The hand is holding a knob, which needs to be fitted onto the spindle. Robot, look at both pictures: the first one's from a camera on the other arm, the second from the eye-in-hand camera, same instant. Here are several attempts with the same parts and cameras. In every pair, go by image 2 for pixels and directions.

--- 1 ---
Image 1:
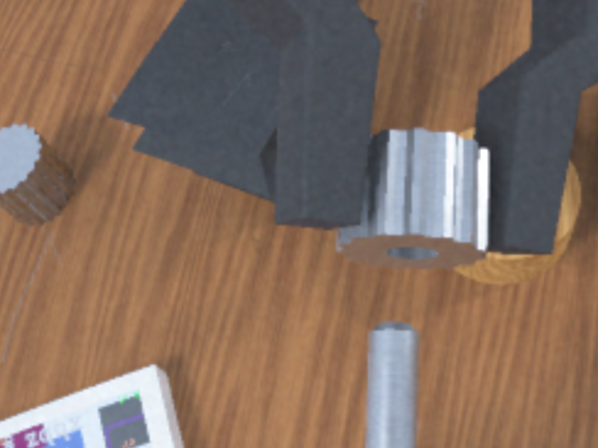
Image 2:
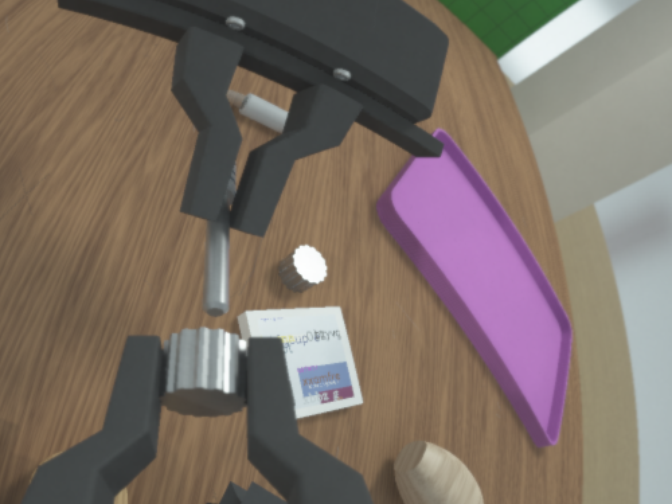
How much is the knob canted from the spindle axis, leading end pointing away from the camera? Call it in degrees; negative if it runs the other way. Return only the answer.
0

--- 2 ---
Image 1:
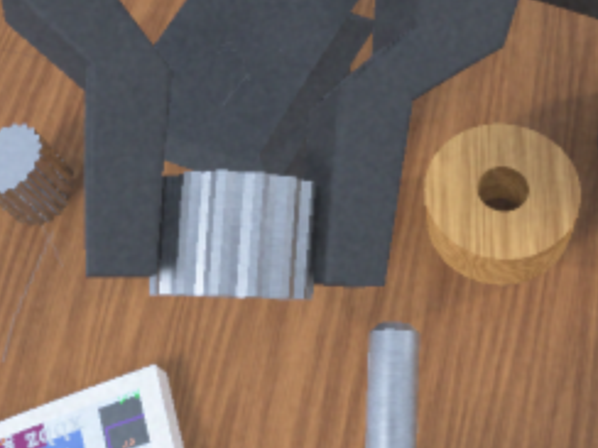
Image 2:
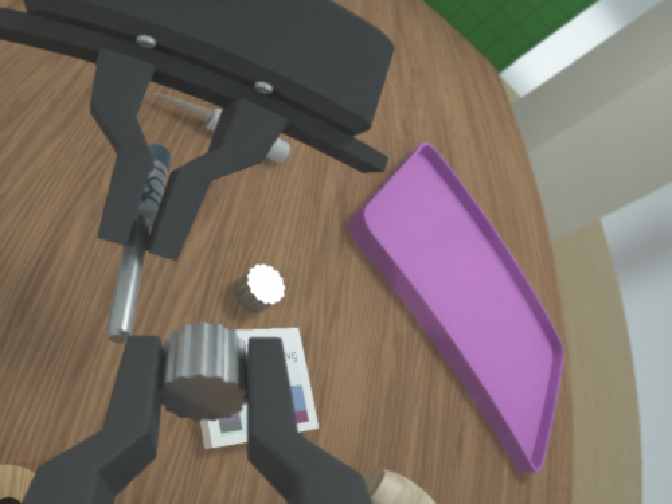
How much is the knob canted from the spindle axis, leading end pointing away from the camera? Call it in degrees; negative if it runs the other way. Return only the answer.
9

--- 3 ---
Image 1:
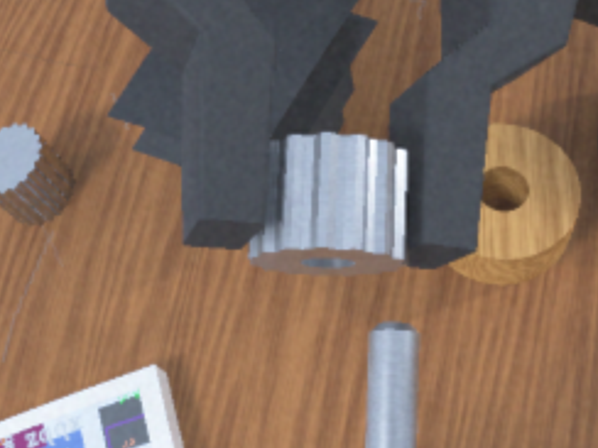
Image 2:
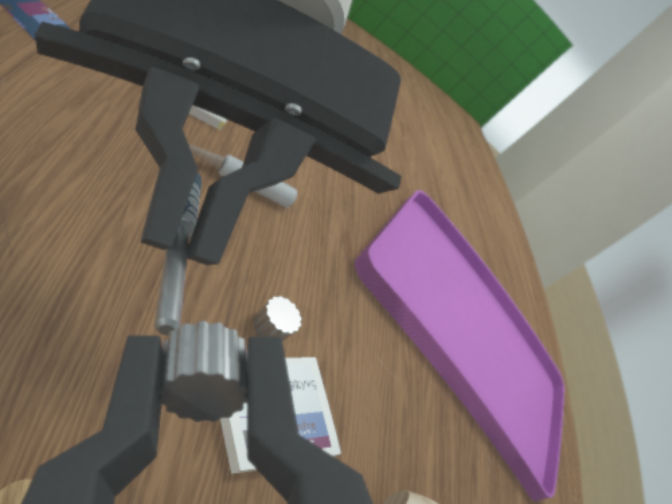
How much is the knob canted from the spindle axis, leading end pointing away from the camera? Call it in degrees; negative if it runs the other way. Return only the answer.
2

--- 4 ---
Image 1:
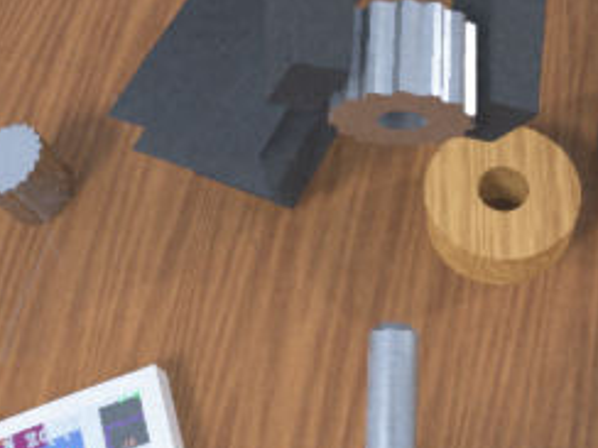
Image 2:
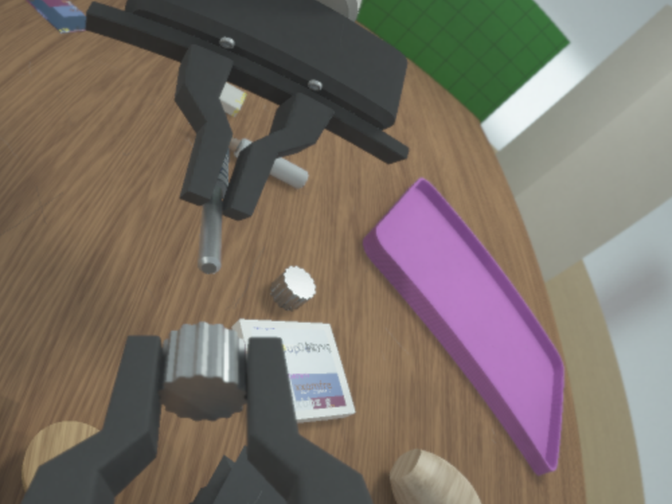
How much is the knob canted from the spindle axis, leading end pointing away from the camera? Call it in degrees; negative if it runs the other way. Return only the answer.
0

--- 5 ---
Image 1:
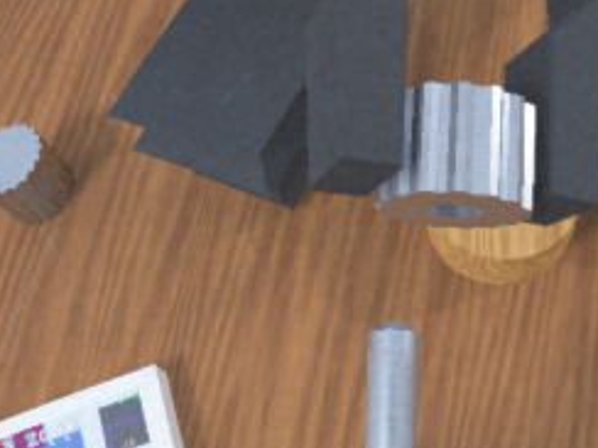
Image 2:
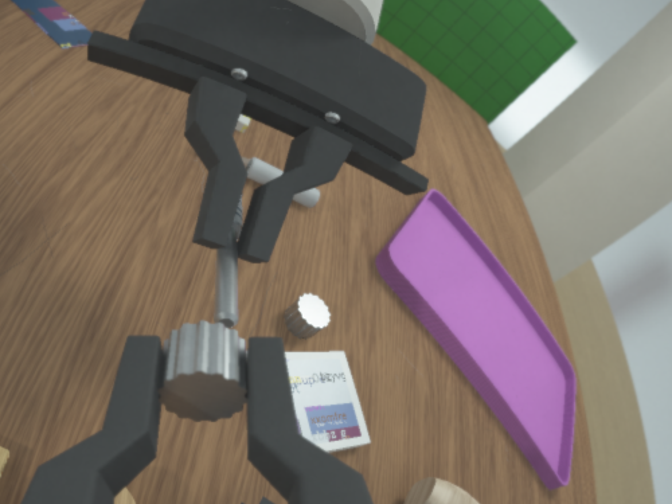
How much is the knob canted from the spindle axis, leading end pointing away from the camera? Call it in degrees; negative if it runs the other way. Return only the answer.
3
